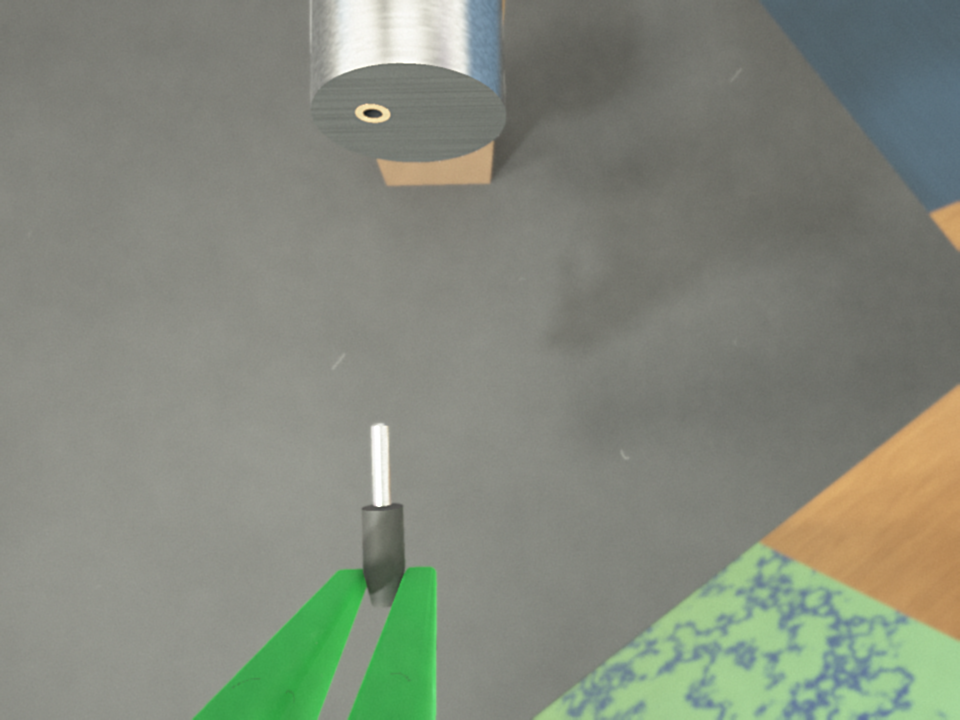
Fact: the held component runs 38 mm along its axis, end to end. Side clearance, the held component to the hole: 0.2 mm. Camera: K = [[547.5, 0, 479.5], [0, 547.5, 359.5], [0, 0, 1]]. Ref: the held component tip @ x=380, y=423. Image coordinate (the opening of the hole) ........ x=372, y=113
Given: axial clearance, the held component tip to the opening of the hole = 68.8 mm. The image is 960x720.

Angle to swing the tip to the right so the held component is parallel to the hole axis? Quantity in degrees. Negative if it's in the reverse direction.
1
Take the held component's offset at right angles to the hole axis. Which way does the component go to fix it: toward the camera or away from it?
Toward the camera, 3 mm.
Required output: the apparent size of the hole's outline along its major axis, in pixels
20
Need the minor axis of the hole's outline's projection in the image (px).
10
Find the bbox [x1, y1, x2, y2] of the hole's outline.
[362, 108, 382, 118]
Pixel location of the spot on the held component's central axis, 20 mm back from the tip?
x=382, y=516
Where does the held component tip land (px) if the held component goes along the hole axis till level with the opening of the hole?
x=375, y=119
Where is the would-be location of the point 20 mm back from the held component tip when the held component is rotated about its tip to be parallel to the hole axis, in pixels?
x=381, y=516
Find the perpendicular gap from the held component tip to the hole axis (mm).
3
